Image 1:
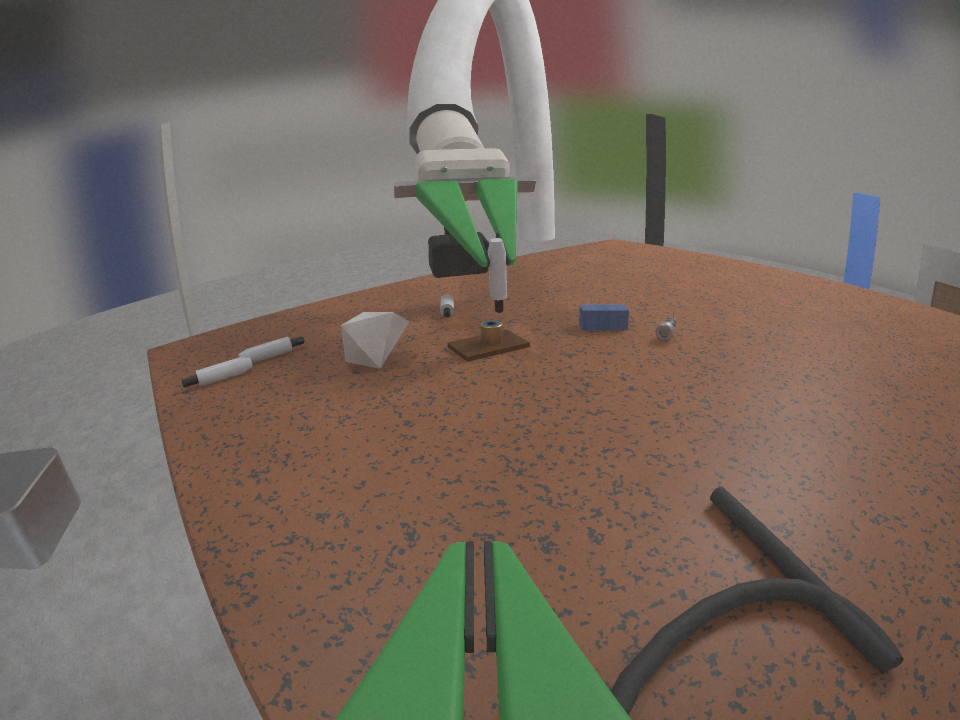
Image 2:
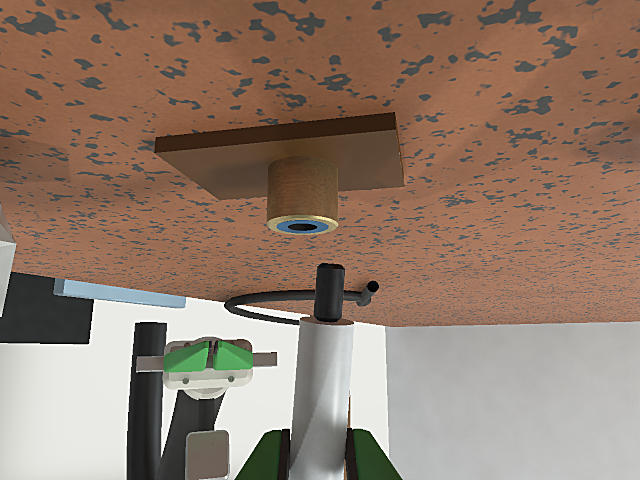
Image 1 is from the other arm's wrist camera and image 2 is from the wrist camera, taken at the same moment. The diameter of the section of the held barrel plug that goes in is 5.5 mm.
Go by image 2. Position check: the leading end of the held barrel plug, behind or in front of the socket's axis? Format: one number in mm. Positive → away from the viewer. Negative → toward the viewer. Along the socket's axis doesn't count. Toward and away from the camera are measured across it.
0.0
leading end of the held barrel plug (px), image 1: (499, 311)
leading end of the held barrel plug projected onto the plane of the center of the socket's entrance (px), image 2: (331, 227)
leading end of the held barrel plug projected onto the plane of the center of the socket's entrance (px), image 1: (499, 322)
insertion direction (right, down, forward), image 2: [0.00, -0.97, 0.24]
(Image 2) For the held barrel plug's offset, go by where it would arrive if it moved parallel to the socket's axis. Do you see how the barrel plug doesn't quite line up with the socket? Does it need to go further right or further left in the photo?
It needs to go further left.
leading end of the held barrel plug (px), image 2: (331, 263)
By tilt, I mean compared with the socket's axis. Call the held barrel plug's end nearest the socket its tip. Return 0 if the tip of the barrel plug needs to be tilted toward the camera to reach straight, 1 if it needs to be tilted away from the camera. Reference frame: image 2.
1
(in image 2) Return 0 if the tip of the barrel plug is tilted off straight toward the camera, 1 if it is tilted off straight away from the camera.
0
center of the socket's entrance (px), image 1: (491, 323)
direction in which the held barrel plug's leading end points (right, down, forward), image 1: [0.06, 0.81, 0.58]
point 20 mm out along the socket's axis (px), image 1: (490, 293)
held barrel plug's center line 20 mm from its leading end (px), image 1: (498, 283)
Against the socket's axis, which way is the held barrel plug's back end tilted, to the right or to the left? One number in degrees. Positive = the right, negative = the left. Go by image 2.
-4
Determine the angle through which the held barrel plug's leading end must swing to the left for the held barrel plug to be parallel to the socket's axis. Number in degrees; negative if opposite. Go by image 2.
4
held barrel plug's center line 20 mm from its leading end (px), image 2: (323, 367)
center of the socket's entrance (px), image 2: (302, 227)
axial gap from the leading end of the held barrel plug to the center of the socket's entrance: 7.4 mm
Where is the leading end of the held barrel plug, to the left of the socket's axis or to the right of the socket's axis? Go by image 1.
right
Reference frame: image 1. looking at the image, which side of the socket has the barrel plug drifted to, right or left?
right
